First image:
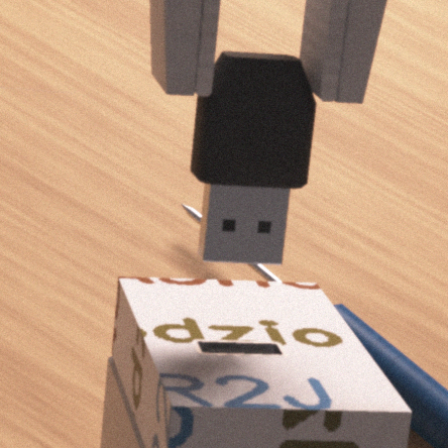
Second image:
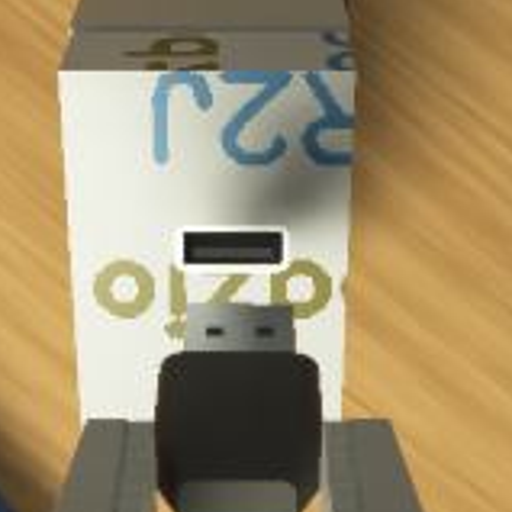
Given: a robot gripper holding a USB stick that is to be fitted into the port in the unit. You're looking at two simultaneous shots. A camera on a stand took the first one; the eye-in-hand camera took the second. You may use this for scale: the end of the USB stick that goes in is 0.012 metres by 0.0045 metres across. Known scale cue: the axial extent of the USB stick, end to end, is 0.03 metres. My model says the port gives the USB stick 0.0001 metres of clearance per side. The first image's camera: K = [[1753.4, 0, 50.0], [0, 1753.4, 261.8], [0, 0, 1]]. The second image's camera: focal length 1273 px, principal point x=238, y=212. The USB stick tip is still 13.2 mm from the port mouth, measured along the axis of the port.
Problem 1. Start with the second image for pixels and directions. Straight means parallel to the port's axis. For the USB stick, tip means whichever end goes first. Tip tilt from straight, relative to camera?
3° toward the camera.

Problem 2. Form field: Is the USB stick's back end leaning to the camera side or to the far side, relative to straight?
The back end leans 3° to the far side.

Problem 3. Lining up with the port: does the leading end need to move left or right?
left

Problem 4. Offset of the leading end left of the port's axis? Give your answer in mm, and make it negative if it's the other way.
-1

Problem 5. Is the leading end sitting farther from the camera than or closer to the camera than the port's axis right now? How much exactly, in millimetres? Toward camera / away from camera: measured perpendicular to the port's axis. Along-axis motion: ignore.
2 mm farther

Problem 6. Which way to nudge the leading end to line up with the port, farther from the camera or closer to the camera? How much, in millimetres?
2 mm closer

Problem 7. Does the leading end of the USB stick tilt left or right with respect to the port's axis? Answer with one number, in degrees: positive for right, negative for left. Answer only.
1
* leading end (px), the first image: x=239, y=260
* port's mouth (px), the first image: x=239, y=348
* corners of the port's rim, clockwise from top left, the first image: x=196, y=341, x=276, y=343, x=283, y=355, x=202, y=353
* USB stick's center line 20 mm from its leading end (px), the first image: x=253, y=126
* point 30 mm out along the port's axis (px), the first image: x=261, y=153
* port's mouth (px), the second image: x=232, y=248
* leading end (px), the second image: x=240, y=319
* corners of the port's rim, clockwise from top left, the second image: x=181, y=231, x=283, y=231, x=282, y=266, x=181, y=266
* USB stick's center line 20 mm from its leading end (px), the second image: x=238, y=433
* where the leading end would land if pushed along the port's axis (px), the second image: x=240, y=263
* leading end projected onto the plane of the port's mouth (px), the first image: x=230, y=343
